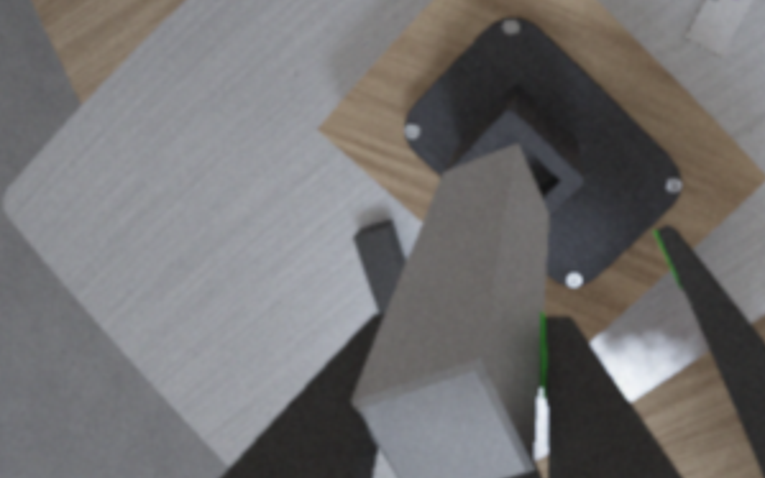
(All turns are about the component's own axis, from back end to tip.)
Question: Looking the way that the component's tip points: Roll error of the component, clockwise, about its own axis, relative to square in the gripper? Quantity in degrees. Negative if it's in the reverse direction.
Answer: -24
